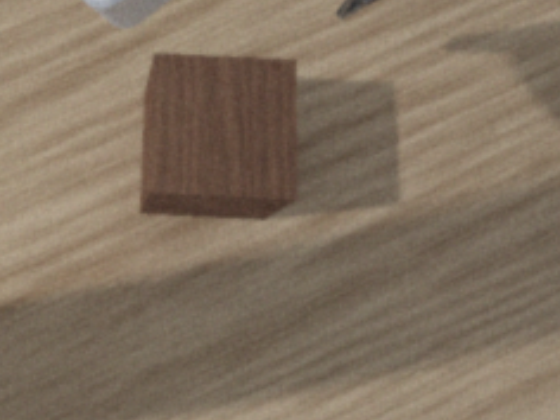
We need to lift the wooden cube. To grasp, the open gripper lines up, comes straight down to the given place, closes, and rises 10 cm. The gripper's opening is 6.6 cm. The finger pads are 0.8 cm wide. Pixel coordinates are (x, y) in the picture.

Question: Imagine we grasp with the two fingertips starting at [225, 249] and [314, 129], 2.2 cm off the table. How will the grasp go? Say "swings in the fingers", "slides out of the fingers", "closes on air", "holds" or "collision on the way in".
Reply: slides out of the fingers
